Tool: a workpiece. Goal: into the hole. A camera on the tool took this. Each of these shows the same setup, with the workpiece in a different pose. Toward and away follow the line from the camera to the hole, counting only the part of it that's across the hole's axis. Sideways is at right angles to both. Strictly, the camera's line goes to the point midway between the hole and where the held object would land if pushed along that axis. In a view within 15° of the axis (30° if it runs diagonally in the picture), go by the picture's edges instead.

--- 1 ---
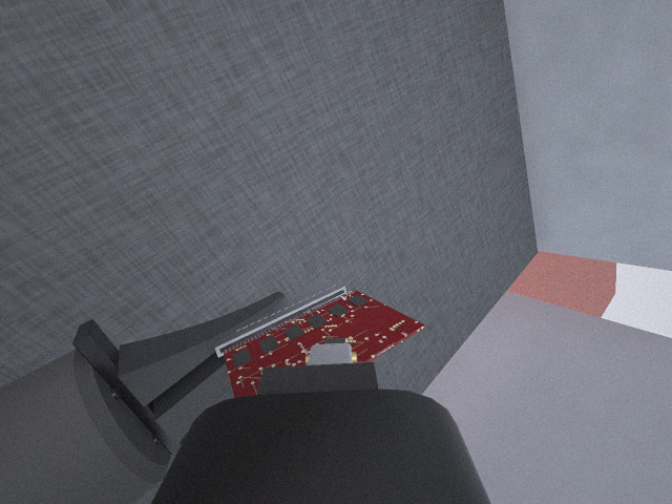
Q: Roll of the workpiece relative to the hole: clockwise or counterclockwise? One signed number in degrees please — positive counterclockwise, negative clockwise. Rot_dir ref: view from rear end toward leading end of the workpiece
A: 2
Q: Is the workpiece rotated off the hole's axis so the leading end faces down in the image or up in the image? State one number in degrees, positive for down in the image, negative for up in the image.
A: -4
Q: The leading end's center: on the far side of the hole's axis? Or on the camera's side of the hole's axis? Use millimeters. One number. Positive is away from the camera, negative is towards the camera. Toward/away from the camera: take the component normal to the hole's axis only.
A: -2.8
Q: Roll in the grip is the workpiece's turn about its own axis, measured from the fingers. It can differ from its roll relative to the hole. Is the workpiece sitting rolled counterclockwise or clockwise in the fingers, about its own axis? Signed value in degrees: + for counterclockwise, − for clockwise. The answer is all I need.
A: 5
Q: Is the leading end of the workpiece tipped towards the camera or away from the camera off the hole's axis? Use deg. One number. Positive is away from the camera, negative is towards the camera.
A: 4

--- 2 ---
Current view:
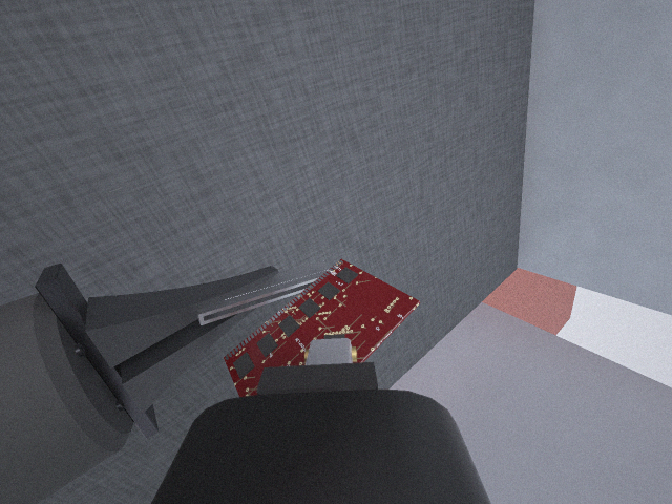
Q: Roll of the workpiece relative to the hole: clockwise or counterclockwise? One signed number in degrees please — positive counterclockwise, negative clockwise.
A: 27
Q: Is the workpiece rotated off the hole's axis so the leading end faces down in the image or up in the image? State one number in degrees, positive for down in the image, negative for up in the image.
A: -3
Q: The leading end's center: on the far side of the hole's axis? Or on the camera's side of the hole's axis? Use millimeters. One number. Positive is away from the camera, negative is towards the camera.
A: 3.2
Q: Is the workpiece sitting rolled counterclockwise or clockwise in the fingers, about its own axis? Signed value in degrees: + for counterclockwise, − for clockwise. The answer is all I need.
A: 23

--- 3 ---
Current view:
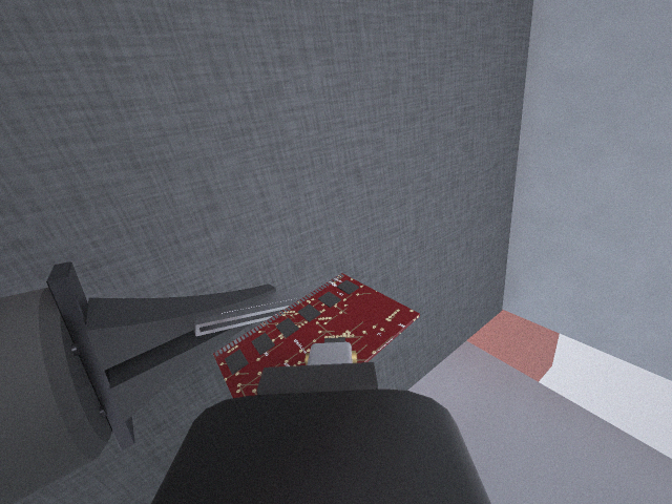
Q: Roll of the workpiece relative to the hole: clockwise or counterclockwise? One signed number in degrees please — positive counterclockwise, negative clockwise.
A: 23
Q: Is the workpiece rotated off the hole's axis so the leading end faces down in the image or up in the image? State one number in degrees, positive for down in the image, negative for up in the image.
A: 0
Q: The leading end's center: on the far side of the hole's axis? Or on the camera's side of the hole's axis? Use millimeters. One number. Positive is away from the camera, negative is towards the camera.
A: -4.4
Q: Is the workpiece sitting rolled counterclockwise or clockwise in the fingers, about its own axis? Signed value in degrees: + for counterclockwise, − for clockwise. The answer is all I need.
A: 11
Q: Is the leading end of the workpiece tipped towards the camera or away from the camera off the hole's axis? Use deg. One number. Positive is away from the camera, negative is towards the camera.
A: -1
